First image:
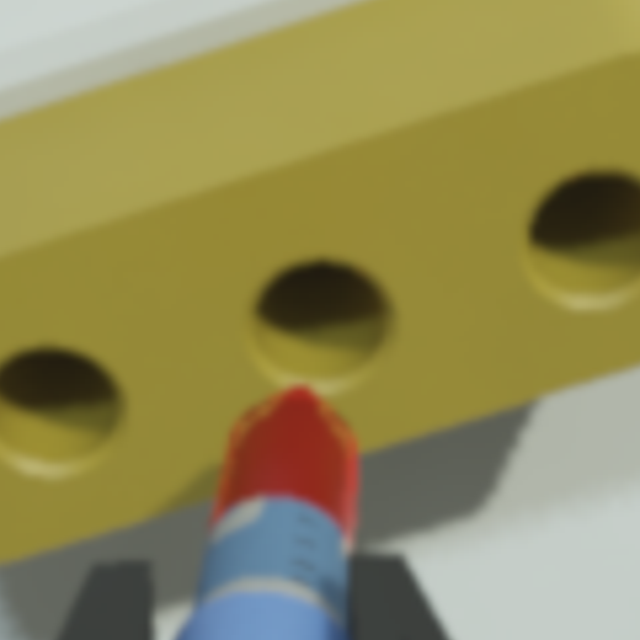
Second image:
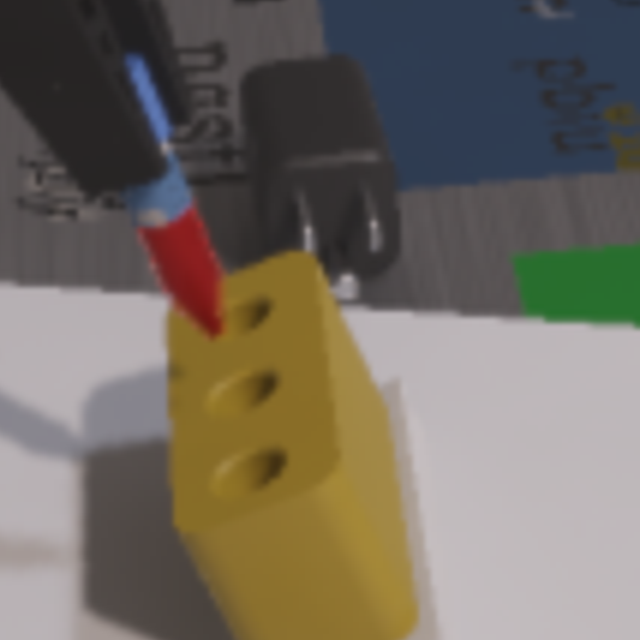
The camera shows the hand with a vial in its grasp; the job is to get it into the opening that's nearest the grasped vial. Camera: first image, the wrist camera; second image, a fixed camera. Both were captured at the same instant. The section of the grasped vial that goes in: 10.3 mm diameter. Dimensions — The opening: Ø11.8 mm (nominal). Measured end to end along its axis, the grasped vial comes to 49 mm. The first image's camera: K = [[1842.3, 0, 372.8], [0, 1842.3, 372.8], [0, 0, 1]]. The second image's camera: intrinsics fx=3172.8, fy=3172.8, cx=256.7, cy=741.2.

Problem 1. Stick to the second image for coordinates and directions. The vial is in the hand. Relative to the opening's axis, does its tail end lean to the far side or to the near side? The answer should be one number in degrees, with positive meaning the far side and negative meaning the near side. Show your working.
Leading end at x=215, y=337
20 mm back along its center line: x=171, y=232
If it were straight, that would be at x=165, y=240
The difference has a component of 4.5 px to the far side
At about 2.7 px/mm, that's 4.5 / 2.7 = 1.7 mm
Its tail end leans asin(1.7 / 20) = 5° that way, so its leading end points to the near side
=> 5
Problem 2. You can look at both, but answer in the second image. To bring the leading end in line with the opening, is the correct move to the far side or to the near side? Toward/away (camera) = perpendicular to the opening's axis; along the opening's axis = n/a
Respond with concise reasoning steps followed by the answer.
The second image: leading end at x=215, y=337, opening at x=242, y=391
The first image: leading end at x=300, y=396, opening at x=320, y=327
Let g be the gap along the axis, d the offset away from the second image's camera, and s the offset to the right in the second image
s ≈ 0.1 mm
In the second image it looks 9.9 mm out along the axis: 0.88 g + 0.48 d = 9.9
In the first image it looks -2.3 mm across the axis (right is positive): -0.91 d - 0.41 s = -2.3
Solving: g = 9.9 mm, d = 2.5 mm
=> Near side
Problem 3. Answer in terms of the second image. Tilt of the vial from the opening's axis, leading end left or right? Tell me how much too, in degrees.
Left, 4 degrees
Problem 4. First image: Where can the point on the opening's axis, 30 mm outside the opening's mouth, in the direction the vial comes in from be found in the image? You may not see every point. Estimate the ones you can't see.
x=341, y=522
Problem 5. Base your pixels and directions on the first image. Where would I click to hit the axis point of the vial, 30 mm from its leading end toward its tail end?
x=270, y=611
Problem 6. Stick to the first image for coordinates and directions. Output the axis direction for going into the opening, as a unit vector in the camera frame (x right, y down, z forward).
[-0.08, -0.49, 0.87]
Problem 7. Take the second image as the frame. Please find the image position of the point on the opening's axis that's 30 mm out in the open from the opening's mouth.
x=167, y=246
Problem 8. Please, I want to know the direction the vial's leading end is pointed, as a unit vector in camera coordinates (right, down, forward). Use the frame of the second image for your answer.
[0.35, 0.79, 0.50]
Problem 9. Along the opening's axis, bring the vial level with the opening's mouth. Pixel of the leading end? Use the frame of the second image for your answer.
x=240, y=385
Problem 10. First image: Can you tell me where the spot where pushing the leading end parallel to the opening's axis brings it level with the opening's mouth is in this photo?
x=295, y=339
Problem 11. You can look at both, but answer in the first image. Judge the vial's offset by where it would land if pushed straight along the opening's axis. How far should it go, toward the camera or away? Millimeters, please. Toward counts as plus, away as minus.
+0.9 mm
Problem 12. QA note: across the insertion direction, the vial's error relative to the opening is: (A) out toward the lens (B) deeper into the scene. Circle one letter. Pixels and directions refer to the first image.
B
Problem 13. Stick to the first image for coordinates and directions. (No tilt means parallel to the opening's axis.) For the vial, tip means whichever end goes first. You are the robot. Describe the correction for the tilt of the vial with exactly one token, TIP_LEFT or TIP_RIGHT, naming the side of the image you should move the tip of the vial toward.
TIP_LEFT
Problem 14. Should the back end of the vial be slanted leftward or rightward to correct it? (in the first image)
It should be slanted rightward.
